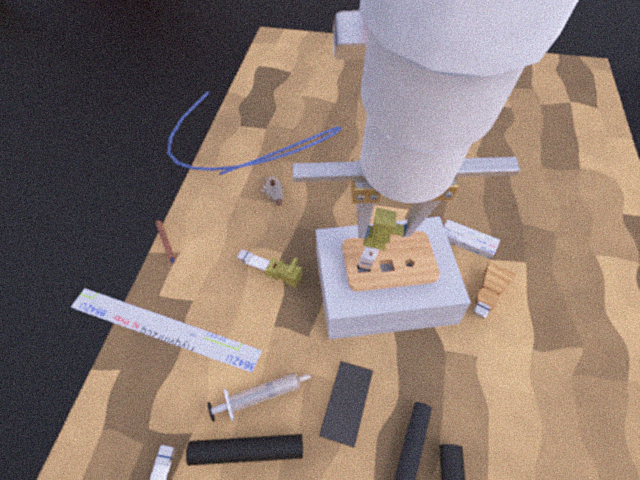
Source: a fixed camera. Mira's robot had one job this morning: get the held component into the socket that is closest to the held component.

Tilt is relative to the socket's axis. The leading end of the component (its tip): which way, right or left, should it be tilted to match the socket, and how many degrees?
Right, 10°
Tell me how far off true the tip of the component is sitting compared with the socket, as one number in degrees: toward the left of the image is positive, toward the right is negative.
10°
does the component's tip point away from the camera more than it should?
no
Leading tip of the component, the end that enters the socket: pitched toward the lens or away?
Toward the lens
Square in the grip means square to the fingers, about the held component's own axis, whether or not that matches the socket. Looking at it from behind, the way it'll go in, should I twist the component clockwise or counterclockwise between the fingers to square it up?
counterclockwise
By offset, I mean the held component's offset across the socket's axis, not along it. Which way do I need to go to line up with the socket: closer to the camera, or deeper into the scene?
Deeper into the scene.
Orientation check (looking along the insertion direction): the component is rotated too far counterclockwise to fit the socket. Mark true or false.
False
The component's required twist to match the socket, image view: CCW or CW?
CCW
